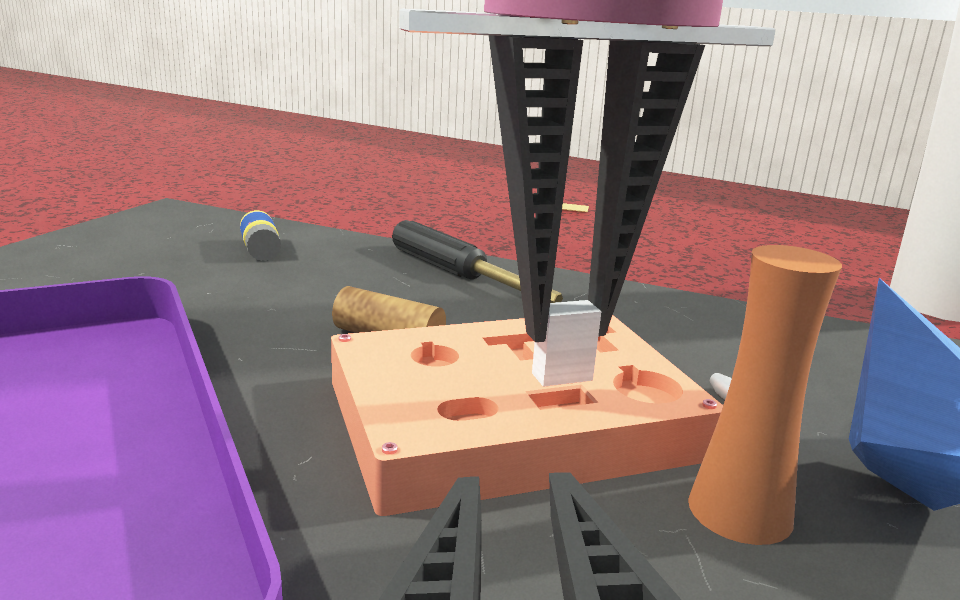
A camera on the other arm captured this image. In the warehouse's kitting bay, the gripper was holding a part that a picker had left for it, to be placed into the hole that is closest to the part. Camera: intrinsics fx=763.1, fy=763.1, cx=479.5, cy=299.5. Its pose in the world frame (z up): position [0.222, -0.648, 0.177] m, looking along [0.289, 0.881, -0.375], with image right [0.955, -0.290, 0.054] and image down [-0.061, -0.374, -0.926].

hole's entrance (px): (561,396)
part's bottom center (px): (562,377)
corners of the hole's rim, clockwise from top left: (528,392), (580,385), (595,401), (541,408)
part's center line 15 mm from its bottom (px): (566,341)
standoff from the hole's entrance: 0.0087 m
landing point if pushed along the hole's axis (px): (560,397)
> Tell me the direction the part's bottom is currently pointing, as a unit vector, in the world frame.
[0.00, 0.00, -1.00]
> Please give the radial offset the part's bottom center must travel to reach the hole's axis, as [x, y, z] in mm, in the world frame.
[0.9, 0.5, 0.0]
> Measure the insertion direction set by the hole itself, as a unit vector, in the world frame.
[0.00, 0.00, -1.00]
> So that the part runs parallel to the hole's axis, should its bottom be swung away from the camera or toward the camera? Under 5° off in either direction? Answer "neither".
neither
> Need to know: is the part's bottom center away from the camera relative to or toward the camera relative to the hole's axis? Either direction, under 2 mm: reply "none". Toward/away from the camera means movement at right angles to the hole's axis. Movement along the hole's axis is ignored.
none
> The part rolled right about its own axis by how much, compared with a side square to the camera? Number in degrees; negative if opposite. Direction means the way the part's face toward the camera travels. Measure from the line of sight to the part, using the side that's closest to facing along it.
+27
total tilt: 0°
